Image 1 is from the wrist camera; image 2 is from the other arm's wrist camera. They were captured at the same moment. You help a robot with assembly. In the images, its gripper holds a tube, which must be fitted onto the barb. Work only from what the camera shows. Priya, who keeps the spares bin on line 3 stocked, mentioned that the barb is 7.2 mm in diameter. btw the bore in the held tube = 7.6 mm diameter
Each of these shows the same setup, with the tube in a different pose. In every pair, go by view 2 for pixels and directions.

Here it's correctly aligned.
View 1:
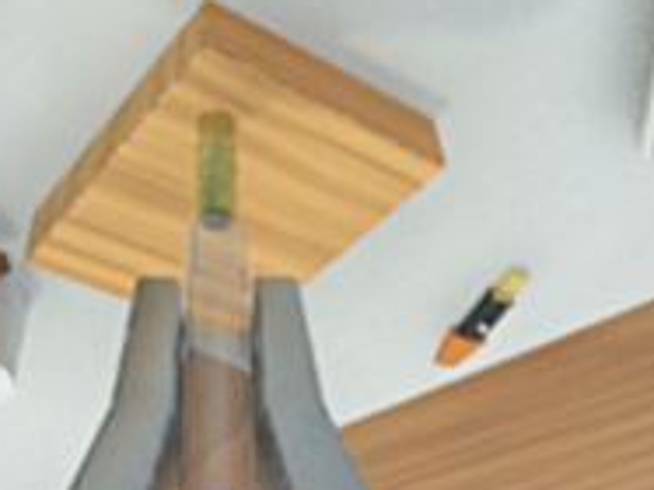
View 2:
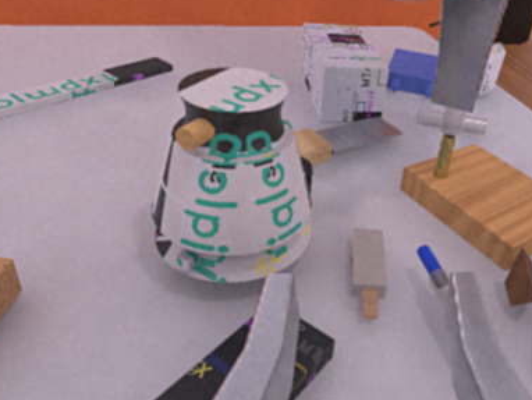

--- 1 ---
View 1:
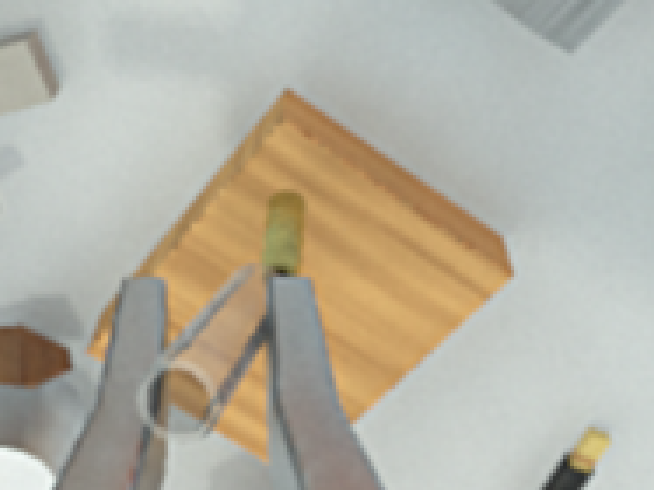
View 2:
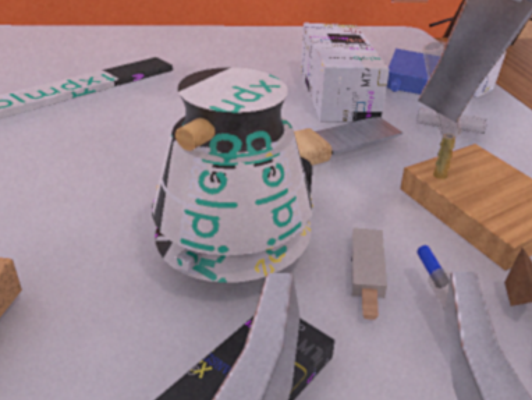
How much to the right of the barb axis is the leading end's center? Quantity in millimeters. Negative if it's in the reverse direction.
0
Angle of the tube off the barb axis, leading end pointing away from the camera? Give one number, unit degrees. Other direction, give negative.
+7.4
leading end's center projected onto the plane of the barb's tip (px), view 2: [449, 139]
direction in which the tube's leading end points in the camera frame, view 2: [0.24, 0.80, 0.54]

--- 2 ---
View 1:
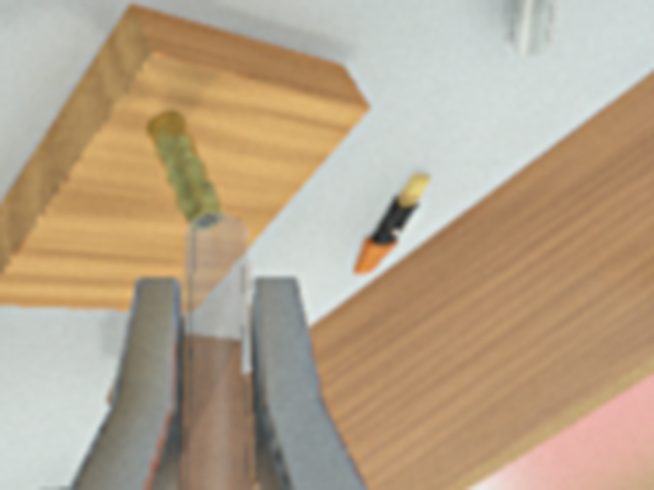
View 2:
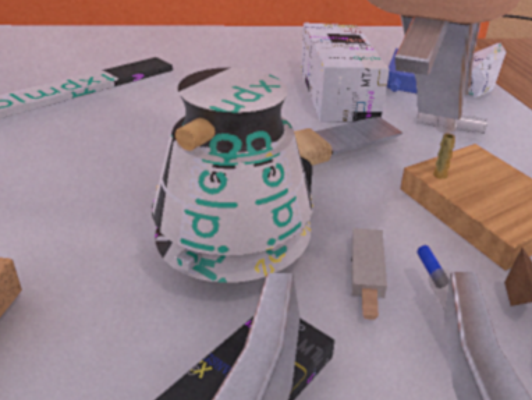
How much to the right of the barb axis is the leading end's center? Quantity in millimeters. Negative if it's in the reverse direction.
-3
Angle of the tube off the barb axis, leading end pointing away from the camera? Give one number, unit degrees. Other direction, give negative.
+19.6
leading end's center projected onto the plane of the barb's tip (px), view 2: [443, 134]
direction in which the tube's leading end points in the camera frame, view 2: [0.06, 0.65, 0.76]
